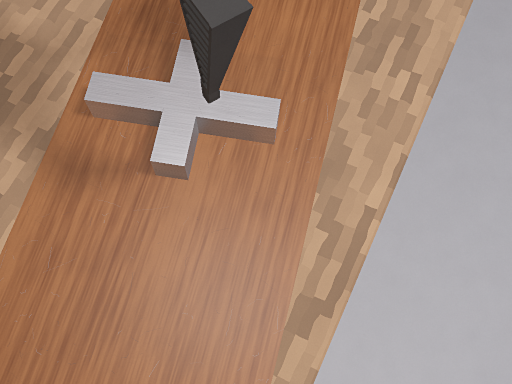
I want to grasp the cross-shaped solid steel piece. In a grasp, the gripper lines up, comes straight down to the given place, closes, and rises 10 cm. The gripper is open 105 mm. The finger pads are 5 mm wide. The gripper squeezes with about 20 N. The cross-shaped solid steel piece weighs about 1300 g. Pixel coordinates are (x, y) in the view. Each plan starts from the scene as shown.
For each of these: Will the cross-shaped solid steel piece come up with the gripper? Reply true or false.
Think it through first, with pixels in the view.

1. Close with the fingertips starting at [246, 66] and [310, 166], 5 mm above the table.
Way in: clear.
The fingers overlap it by 22 mm from their tips.
They meet a corner or a slope.
That's too steep for friction to hold.
Answer: false

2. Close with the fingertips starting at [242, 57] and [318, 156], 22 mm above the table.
Way in: clear.
The fingers overlap it by 6 mm from their tips.
They meet a corner or a slope.
That's too steep for friction to hold.
Answer: false
